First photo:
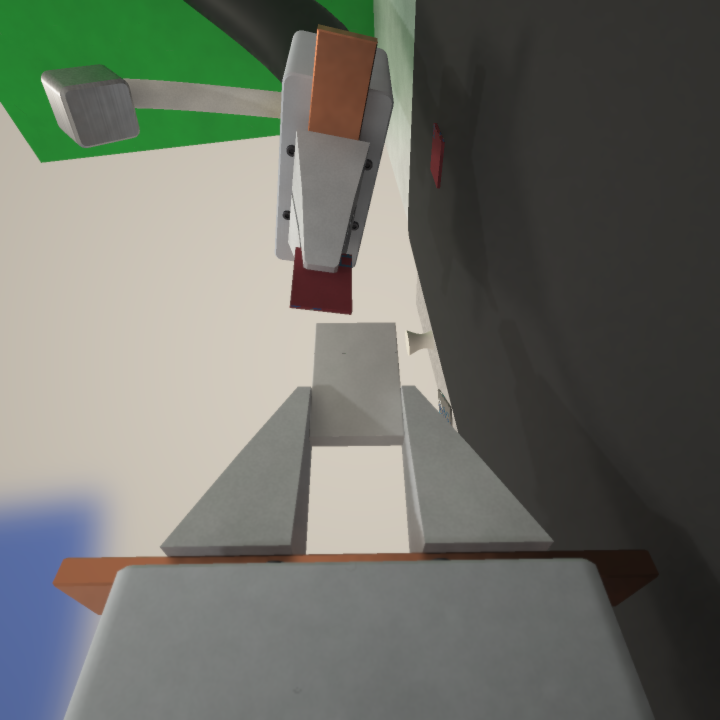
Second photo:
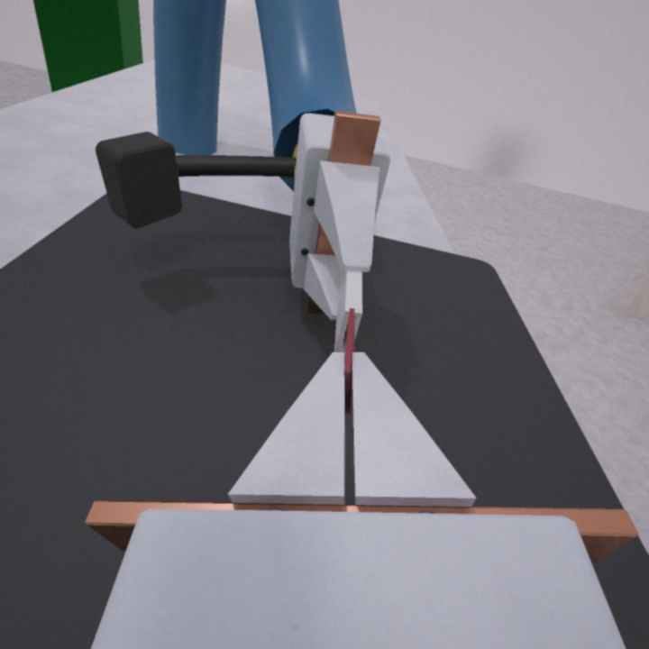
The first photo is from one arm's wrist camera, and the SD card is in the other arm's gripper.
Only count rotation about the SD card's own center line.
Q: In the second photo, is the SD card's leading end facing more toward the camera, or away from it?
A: away

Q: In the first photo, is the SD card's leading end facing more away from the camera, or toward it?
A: toward
